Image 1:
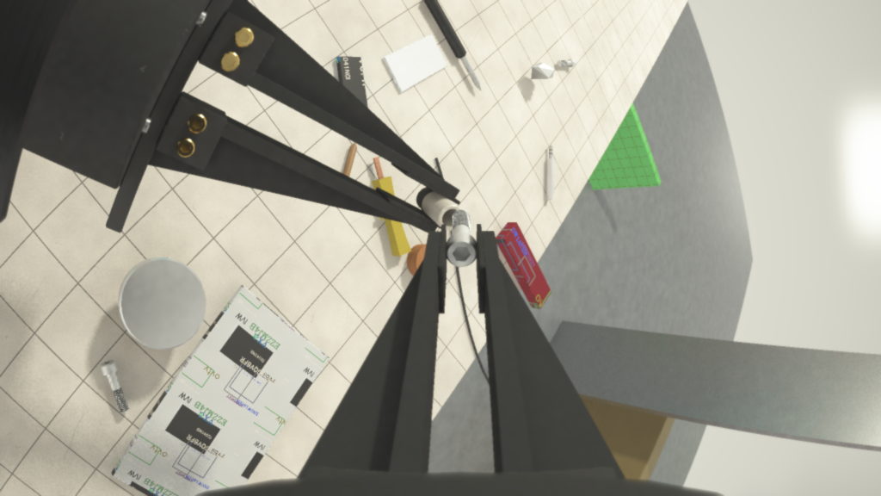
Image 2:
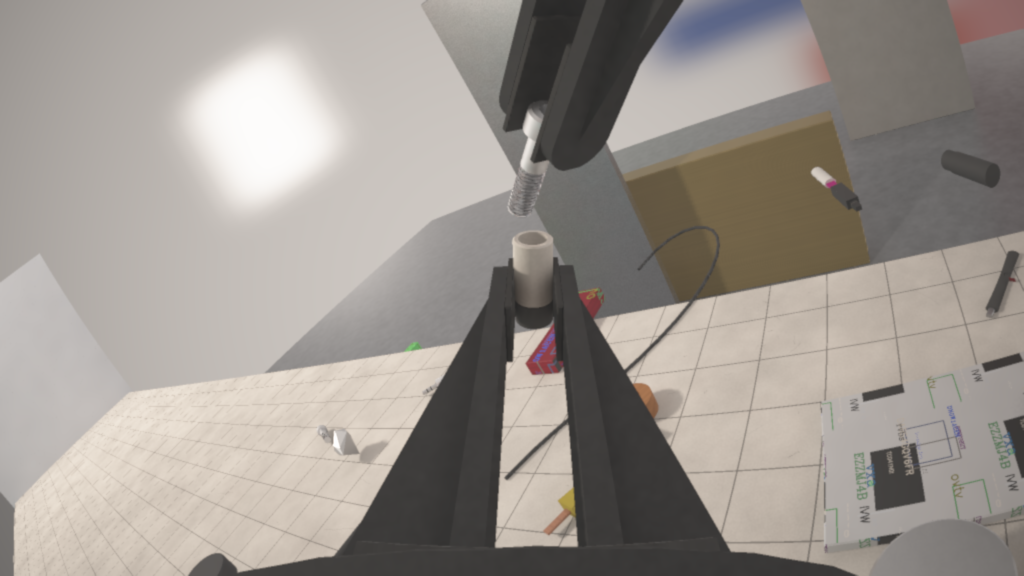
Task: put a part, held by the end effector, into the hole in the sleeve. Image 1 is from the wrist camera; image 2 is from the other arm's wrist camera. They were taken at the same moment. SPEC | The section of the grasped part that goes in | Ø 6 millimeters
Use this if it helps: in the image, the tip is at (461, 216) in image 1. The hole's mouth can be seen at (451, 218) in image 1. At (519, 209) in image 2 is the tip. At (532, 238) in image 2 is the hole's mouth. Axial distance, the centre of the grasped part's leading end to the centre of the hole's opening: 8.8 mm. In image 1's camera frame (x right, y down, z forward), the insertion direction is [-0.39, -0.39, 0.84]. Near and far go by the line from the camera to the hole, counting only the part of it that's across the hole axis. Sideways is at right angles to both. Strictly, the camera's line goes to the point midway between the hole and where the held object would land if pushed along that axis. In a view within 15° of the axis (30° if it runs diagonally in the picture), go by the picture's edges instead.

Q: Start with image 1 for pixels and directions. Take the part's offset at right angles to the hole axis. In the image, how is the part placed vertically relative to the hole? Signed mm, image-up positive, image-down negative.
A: +2.6 mm

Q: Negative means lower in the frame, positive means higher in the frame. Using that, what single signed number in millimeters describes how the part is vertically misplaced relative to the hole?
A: +2.6 mm

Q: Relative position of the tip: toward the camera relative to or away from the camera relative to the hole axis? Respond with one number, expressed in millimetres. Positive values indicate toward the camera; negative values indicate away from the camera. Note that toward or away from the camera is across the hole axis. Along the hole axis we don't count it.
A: 2.6

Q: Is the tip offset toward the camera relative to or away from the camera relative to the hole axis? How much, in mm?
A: toward, 2.6 mm

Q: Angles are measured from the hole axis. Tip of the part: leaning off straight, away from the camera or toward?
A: Away

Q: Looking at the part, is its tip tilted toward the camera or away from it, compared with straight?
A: away

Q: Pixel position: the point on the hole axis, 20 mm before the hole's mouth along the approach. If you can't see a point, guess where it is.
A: (476, 238)

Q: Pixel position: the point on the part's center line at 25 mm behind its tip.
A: (461, 249)

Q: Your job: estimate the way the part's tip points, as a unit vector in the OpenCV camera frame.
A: [0.04, -0.45, 0.89]

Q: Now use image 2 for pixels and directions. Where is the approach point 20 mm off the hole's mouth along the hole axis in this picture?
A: (531, 160)

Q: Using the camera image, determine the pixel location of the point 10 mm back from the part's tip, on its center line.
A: (529, 177)

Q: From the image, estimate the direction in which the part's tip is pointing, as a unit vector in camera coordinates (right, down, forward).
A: [-0.22, 0.60, 0.77]

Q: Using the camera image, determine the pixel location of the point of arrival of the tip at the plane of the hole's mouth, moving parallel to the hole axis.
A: (520, 242)

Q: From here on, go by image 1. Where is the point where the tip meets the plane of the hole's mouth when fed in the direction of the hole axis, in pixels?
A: (450, 208)
